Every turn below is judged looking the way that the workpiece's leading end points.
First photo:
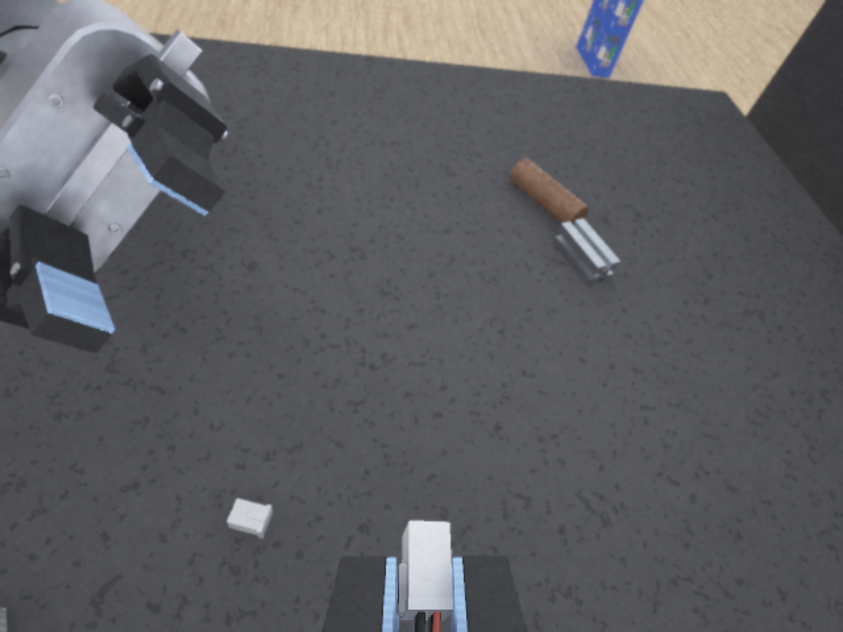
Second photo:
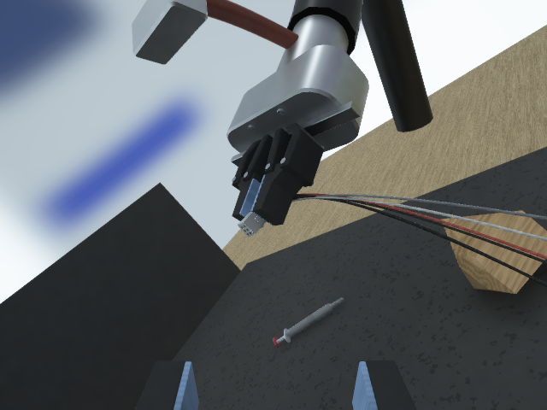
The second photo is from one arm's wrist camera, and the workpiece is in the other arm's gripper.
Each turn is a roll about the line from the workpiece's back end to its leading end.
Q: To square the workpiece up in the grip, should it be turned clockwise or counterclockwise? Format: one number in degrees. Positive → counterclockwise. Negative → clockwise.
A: +9

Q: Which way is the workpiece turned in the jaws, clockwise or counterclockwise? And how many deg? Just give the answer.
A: 9 degrees clockwise
